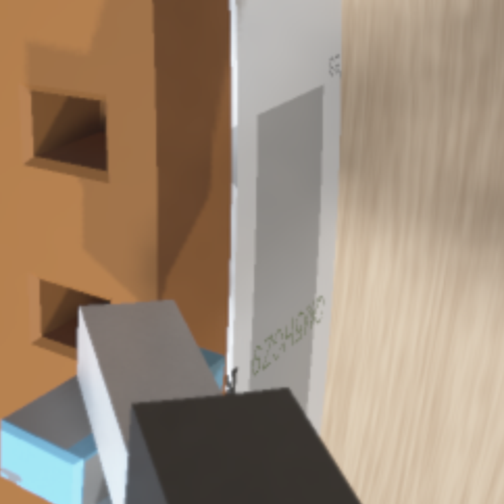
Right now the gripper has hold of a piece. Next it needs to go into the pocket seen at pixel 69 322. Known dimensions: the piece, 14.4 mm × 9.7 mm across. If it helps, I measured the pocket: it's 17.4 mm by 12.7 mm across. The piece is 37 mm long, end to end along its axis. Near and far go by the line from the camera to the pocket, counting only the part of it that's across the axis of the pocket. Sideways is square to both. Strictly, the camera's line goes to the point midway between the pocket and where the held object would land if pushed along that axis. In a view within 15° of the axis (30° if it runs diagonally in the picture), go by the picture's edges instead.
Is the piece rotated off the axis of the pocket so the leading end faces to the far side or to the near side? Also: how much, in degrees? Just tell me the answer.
far side, 1 degree

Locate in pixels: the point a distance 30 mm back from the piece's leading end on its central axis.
(67, 449)

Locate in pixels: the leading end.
(187, 366)

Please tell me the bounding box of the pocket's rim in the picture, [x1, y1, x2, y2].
[33, 281, 105, 363]

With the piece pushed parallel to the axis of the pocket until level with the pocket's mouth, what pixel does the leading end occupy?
(221, 342)

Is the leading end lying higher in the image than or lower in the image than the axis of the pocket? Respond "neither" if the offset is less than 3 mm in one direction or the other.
lower

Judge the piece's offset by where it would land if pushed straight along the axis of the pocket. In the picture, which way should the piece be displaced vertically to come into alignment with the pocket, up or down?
Up

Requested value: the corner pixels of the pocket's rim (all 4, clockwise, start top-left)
(33, 281), (104, 303), (105, 363), (36, 339)

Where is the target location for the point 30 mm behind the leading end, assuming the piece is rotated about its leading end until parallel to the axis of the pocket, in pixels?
(64, 449)

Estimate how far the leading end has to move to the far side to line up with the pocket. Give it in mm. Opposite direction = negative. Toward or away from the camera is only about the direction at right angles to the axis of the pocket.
29
